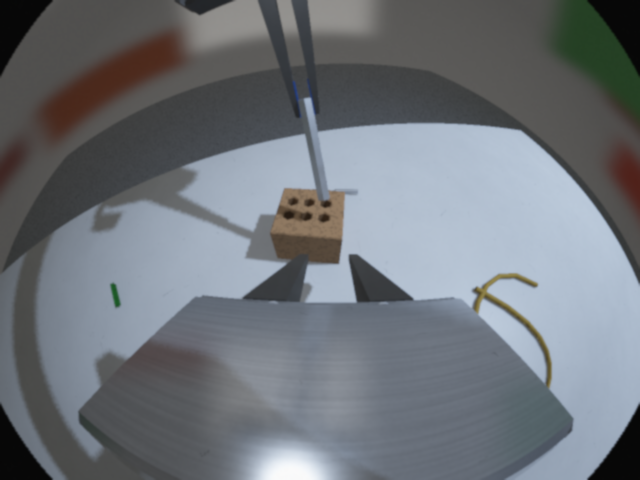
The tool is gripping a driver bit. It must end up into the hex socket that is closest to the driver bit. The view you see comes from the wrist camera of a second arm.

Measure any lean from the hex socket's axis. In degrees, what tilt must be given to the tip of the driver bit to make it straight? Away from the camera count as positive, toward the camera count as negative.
+24°
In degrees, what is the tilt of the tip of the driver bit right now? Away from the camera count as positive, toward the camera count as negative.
-24°
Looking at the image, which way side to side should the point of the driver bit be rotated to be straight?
Left
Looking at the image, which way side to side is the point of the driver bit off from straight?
Right
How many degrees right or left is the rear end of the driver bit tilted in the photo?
11° left.
